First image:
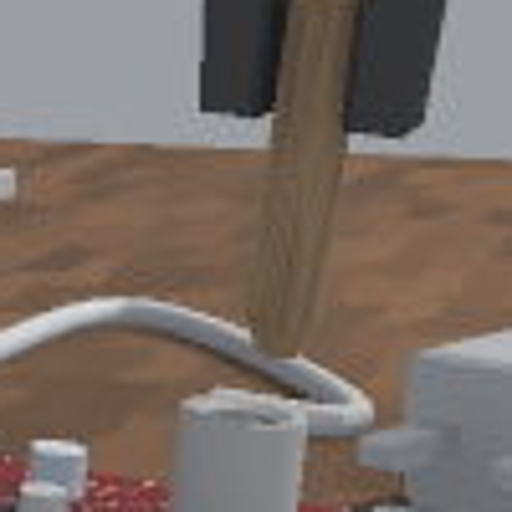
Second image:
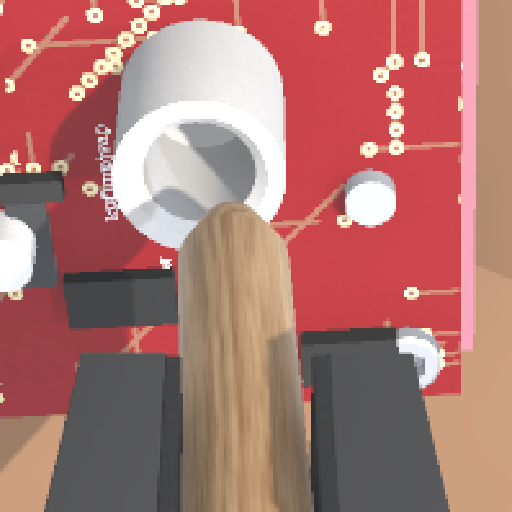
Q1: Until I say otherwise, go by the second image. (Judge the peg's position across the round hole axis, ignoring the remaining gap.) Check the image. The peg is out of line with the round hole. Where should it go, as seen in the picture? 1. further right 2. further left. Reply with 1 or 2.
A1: 2
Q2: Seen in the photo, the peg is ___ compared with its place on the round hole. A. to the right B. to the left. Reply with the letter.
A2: A
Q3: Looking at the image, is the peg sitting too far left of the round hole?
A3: No
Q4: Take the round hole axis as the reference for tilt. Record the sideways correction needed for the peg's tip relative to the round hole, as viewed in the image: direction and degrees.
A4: Right, 2°
